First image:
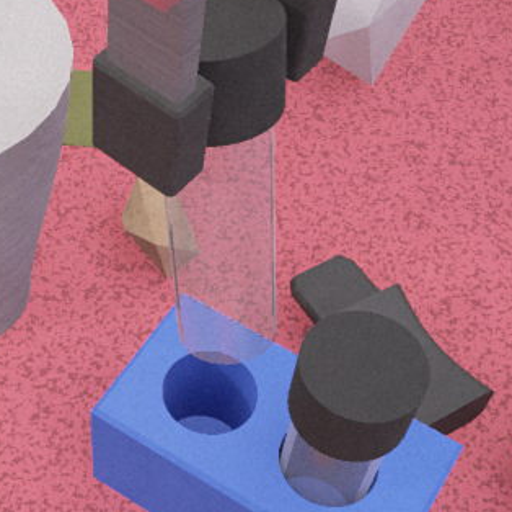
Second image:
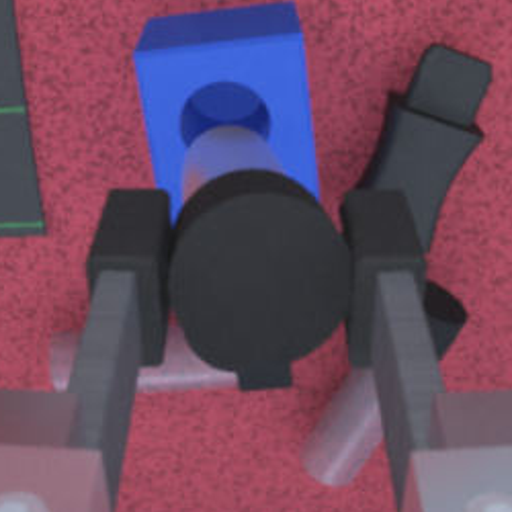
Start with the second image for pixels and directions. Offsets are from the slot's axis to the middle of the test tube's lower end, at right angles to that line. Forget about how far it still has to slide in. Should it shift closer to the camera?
Yes
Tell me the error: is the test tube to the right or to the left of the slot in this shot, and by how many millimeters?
To the right, 1 millimeter
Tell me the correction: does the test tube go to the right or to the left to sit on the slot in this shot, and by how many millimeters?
To the left, 1 millimeter
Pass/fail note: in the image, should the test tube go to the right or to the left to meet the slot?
To the left
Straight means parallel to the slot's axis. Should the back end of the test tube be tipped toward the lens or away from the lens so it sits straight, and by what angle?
Away from the lens, 12°
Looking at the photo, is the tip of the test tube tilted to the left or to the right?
To the left.
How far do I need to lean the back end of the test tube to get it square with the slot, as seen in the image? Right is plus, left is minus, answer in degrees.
-4°
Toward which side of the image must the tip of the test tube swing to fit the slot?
Right
